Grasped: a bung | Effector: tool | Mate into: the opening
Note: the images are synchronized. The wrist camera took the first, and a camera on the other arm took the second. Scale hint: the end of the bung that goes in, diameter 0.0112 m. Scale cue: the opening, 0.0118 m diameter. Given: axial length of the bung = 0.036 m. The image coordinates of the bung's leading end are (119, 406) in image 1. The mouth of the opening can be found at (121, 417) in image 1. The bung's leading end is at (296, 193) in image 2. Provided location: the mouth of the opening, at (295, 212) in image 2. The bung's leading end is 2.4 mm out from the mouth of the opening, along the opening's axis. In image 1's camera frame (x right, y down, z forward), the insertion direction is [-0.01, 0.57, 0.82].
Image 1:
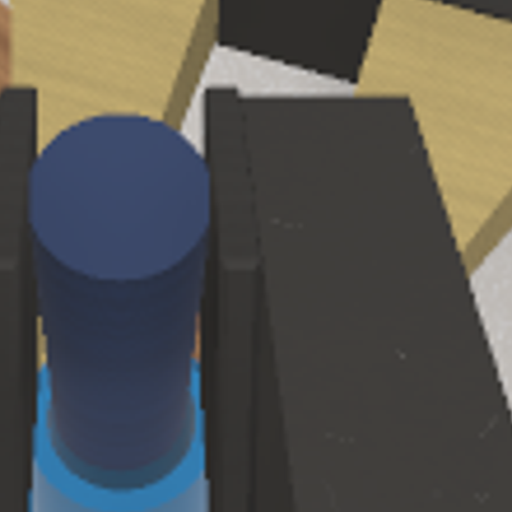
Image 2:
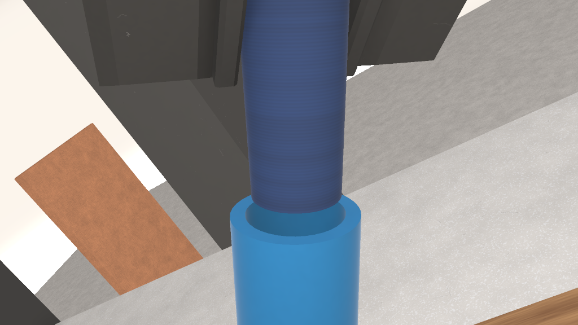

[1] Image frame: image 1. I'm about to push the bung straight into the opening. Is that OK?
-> Yes. It's lined up and straight, so slide it straight in.
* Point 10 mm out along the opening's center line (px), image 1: (121, 368)
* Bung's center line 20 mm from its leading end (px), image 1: (119, 299)
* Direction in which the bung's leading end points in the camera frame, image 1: [-0.01, 0.57, 0.82]
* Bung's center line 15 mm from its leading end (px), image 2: (294, 63)
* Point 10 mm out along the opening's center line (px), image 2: (293, 130)
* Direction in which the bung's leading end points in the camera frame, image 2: [0.02, 0.94, 0.34]
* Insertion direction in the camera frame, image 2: [0.02, 0.94, 0.34]
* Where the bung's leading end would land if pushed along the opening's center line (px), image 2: (296, 212)
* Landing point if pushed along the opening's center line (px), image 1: (119, 417)
